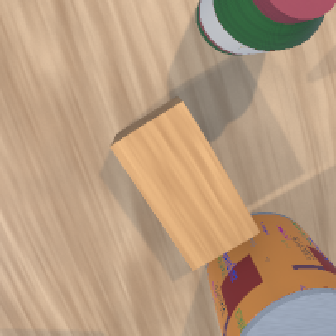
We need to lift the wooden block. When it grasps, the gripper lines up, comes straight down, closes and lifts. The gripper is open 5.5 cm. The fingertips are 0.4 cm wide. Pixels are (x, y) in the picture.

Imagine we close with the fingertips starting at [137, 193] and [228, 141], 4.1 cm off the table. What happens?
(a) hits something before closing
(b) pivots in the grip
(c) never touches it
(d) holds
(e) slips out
d
